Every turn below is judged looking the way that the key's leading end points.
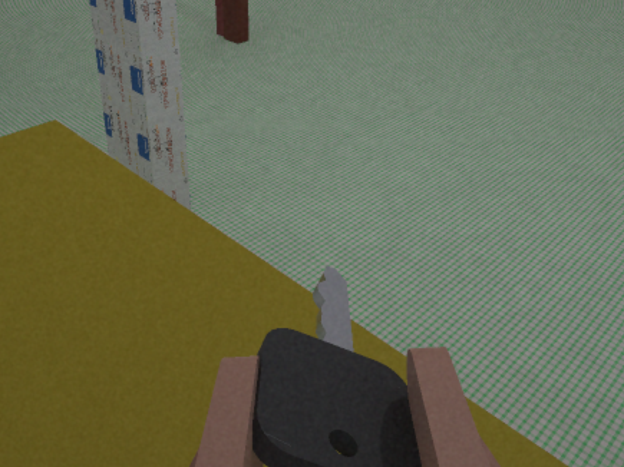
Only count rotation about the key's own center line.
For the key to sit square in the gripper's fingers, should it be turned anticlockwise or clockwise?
anticlockwise
